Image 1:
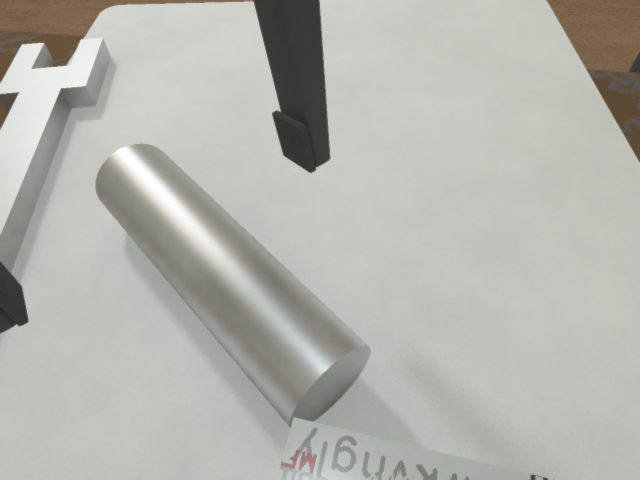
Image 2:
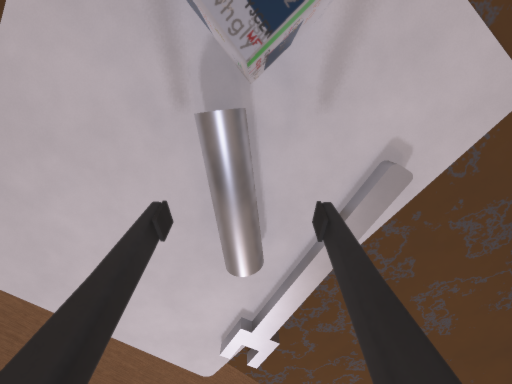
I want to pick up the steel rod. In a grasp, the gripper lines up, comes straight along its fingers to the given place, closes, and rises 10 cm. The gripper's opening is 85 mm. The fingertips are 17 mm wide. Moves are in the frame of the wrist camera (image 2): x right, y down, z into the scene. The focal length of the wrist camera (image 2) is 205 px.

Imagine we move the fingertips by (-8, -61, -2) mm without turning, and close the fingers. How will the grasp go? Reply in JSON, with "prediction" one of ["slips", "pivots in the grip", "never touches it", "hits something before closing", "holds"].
{"prediction": "slips"}
